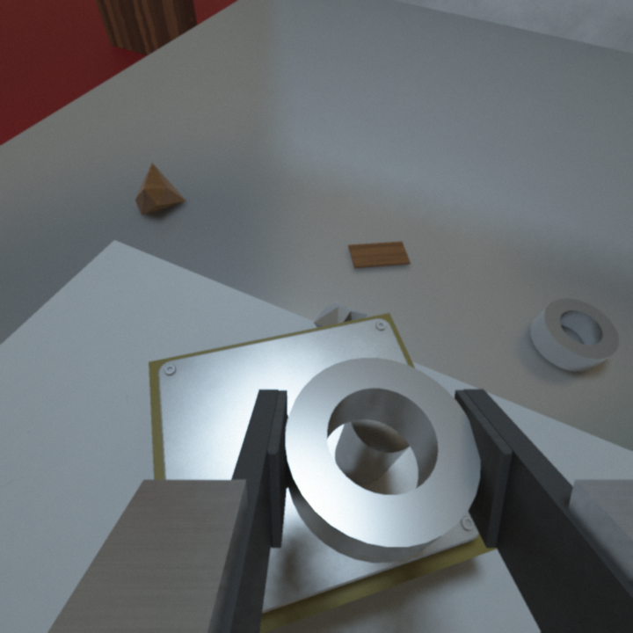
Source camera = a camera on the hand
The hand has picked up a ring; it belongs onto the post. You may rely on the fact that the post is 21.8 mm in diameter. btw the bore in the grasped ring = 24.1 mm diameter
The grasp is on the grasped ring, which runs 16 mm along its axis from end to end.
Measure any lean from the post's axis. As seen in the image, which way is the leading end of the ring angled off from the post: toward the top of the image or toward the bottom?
bottom
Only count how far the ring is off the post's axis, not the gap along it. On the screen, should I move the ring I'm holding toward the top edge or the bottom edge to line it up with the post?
top
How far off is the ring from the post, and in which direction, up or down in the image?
18 mm down
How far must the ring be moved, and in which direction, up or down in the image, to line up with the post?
18 mm up
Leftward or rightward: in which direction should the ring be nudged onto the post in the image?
Rightward
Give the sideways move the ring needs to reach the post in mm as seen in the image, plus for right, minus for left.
+9 mm
